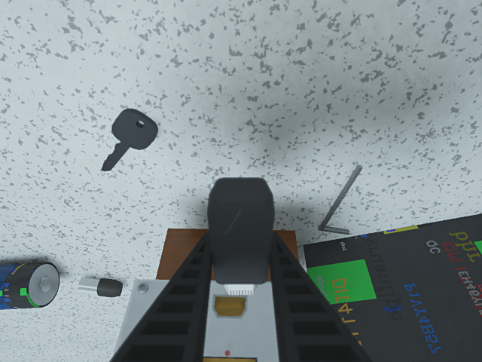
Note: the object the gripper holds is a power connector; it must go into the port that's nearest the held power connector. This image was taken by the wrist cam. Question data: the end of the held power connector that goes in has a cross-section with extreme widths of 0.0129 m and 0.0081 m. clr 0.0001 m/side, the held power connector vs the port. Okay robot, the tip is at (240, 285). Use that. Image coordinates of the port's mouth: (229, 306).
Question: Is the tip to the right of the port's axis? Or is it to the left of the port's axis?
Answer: Right

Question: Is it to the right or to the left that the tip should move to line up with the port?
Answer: Left

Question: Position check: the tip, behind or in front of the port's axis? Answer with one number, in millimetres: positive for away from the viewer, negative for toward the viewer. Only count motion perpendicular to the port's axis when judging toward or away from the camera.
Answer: +1.3

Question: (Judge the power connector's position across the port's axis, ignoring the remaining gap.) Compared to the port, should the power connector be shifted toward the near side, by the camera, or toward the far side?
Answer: Toward the near side, 1.3 mm.

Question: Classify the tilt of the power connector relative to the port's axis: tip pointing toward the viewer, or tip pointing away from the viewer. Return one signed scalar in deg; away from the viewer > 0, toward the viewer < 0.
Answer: 0
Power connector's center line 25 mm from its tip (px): (241, 248)
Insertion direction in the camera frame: [0.00, 0.73, 0.69]
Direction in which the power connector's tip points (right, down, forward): [0.00, 0.73, 0.69]
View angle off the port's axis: 24 deg
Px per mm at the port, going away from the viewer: 2.3
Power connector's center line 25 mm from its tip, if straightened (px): (241, 248)
